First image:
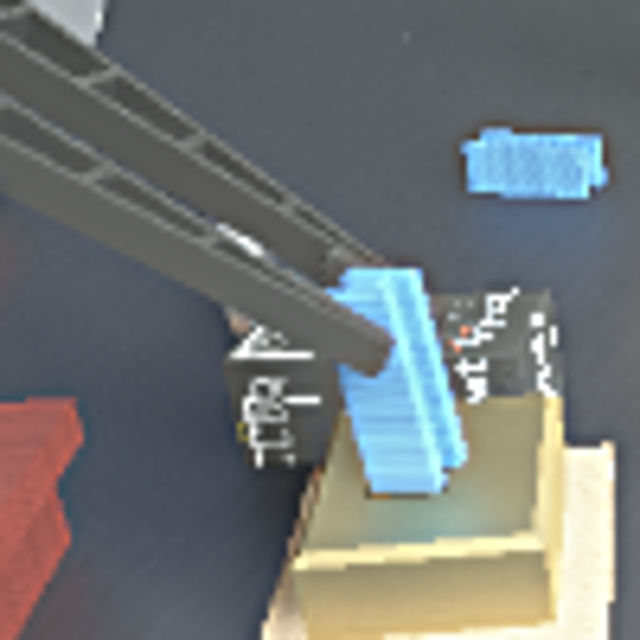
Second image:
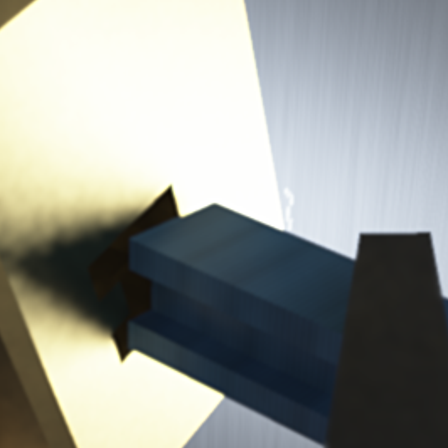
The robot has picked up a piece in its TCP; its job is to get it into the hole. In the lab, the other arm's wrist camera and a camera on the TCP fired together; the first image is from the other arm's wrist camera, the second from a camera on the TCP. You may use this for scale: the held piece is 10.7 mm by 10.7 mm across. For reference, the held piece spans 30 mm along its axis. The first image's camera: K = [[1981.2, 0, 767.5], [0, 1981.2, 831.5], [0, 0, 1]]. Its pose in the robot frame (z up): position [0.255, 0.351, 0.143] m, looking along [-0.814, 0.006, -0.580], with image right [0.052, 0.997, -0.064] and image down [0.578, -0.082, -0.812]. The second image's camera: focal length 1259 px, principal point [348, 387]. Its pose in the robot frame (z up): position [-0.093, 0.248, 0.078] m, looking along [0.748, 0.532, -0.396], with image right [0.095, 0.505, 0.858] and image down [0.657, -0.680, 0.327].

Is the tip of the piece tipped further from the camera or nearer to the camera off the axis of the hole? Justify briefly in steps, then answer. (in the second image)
If it were straight, the piece would be seen about 57° from end-on
It's seen about 54° from end-on
Its tail end leans 57 - 54 = 3° nearer to the camera, so its tip points further from the camera
=> Further
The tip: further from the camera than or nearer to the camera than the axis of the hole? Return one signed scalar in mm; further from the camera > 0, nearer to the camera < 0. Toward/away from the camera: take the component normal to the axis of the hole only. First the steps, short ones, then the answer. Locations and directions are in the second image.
The second image: tip at [168, 272], hole at [146, 274]
The first image: tip at [420, 476], hole at [409, 478]
Let g be the gap along the axis, d the offset away from the second image's camera, and s the offset downward in the second image
s ≈ -0.8 mm
In the second image it looks 1.7 mm out along the axis: 0.83 g + 0.55 d = 1.7
In the first image it looks 0.0 mm out along the axis: 0.91 g - 0.36 d - 0.19 s = 0.0
Solving: g = 0.7 mm, d = 2.1 mm
=> +2.1
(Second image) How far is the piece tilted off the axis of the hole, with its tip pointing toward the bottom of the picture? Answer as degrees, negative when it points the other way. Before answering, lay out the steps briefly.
Tip at [168, 272]
10 mm back along its center line: [256, 313]
If it were straight, that would be at [262, 306]
The difference has a component of 8.1 px toward the bottom of the picture
At about 11.82 px/mm, that's 8.1 / 11.82 = 0.7 mm
Its tail end leans asin(0.7 / 10) = 4° that way, so its tip points toward the top of the picture
=> -4
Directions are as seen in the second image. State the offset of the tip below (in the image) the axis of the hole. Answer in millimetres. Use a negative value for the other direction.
-0.8
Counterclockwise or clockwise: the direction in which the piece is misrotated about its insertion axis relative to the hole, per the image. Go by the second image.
clockwise
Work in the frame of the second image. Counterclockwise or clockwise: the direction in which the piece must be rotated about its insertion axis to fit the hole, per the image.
counterclockwise
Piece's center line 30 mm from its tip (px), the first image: [366, 283]
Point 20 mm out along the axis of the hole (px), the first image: [386, 351]
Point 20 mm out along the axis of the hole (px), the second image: [344, 346]
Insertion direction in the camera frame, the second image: [-0.86, -0.33, 0.40]
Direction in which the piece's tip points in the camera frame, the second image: [-0.81, -0.38, 0.44]
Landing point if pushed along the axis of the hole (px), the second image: [161, 270]
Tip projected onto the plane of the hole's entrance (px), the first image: [421, 481]
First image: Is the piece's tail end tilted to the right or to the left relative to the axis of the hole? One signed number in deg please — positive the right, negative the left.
-5
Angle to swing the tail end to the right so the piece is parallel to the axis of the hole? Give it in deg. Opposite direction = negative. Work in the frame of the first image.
+5
